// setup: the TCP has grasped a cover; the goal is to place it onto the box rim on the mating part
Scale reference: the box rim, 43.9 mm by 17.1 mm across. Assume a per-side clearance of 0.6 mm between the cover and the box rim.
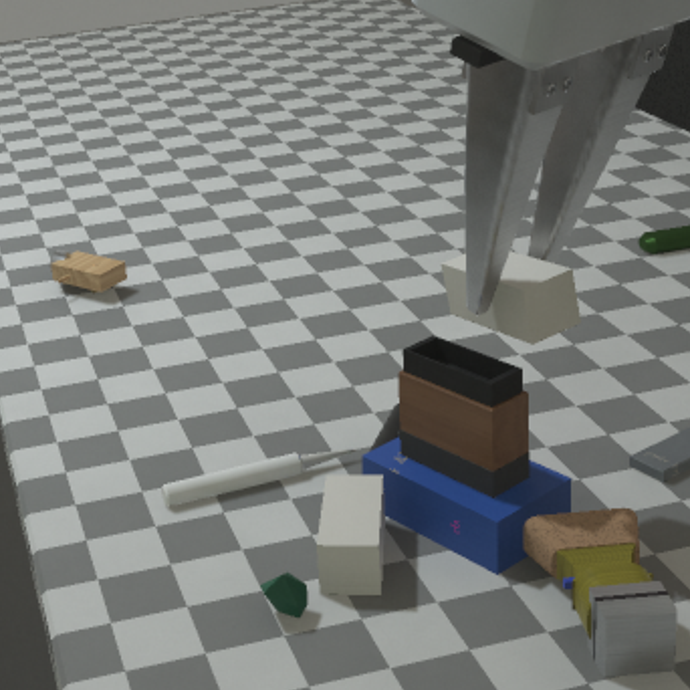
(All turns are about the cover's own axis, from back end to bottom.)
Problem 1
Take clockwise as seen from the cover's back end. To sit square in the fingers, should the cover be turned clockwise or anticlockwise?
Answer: anticlockwise
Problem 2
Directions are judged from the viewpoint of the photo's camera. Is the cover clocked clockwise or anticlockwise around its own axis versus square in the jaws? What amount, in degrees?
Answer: clockwise, 12°
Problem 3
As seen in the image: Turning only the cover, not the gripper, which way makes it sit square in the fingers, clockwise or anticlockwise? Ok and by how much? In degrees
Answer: anticlockwise, 12°
